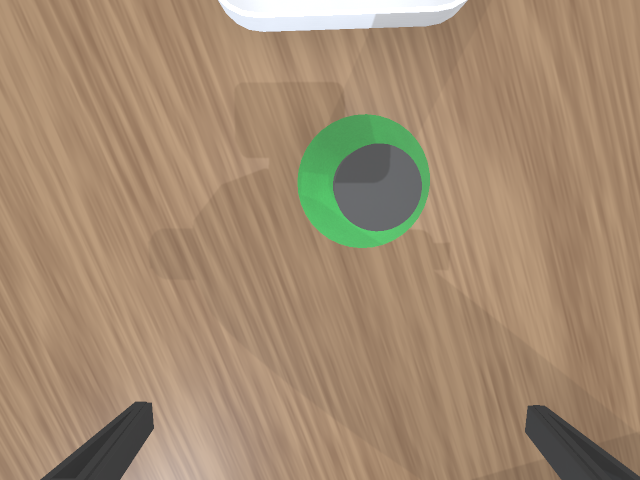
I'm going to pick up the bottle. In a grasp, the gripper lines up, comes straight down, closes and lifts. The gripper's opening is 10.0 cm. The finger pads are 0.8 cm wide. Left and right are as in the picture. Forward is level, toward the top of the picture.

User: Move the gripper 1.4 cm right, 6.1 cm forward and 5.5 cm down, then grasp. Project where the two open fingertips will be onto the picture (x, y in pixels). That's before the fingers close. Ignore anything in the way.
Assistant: (239, 181) and (502, 182)

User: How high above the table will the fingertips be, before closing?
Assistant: 13.0 cm

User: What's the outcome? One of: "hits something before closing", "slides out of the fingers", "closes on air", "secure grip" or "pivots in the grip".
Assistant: secure grip

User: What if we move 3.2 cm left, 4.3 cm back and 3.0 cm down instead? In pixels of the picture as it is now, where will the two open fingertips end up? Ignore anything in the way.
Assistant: (112, 467) and (384, 470)

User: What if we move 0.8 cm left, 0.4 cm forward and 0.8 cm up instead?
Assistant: (105, 418) and (508, 421)

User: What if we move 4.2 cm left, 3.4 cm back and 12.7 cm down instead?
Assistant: (179, 334) and (343, 335)

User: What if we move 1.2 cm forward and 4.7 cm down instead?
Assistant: (204, 309) and (465, 310)

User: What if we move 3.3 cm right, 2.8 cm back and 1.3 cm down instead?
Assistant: (281, 468) and (599, 471)

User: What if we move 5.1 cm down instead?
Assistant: (209, 334) and (459, 336)

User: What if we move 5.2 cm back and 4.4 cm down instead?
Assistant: (210, 461) and (456, 463)
